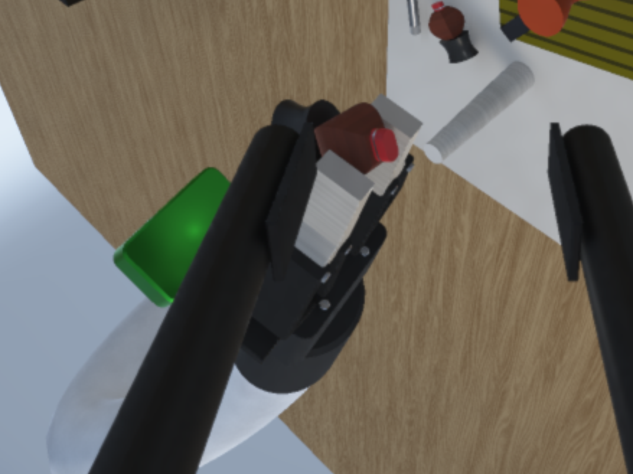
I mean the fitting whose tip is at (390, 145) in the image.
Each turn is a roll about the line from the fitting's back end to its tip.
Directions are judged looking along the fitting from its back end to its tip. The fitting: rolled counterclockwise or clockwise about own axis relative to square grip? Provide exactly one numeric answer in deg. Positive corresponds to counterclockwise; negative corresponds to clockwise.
+14
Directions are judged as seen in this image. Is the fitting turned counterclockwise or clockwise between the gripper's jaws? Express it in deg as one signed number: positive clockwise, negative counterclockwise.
+14
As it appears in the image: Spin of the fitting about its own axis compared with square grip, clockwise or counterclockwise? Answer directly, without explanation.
Clockwise
